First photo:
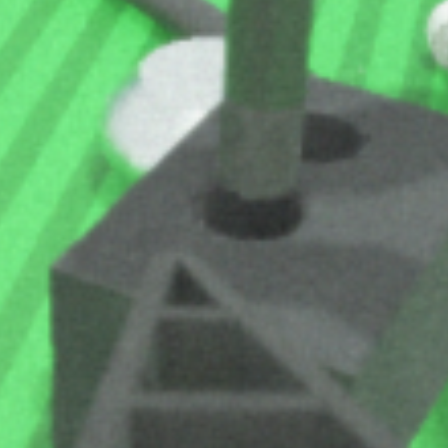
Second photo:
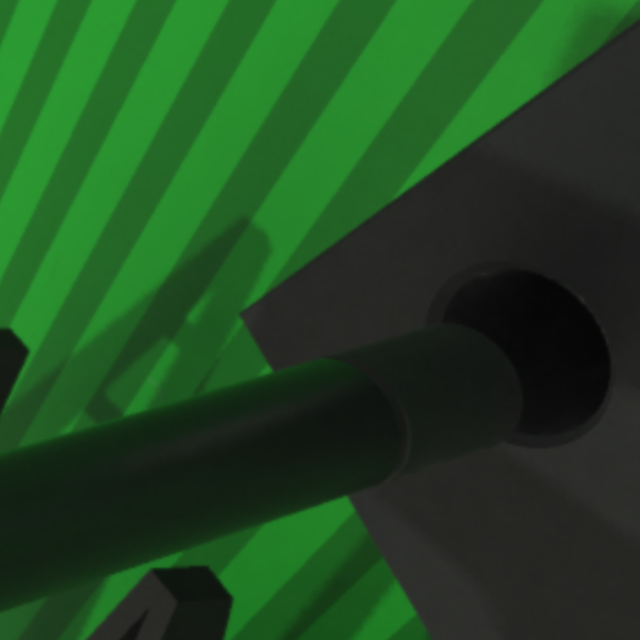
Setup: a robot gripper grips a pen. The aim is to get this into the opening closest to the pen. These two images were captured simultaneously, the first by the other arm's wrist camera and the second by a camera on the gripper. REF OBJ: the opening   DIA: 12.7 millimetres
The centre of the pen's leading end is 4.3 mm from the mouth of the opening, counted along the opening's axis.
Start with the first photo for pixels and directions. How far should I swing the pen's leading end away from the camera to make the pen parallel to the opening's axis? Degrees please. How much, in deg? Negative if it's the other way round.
0
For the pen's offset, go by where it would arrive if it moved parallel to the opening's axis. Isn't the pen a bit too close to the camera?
Yes
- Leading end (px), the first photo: (256, 181)
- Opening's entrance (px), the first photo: (250, 206)
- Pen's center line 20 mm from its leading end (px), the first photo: (269, 28)
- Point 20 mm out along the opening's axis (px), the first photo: (262, 57)
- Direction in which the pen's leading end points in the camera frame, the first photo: [-0.08, 0.79, 0.61]
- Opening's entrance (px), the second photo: (513, 354)
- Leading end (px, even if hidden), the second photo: (468, 383)
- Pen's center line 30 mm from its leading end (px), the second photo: (137, 487)
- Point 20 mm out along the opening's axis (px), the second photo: (304, 420)
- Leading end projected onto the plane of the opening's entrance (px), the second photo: (510, 369)
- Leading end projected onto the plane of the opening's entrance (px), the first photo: (253, 211)
